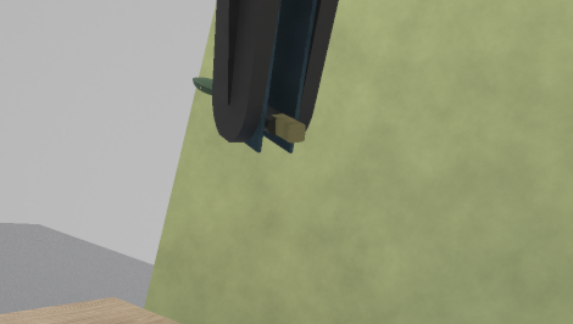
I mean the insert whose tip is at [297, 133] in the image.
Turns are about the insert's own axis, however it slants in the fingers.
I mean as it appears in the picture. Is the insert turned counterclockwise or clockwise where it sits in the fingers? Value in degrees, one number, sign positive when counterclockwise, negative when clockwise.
7
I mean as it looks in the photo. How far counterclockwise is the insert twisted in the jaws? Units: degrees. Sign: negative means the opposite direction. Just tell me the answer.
7
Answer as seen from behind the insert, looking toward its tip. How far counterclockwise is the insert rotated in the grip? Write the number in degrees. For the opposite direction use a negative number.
-7
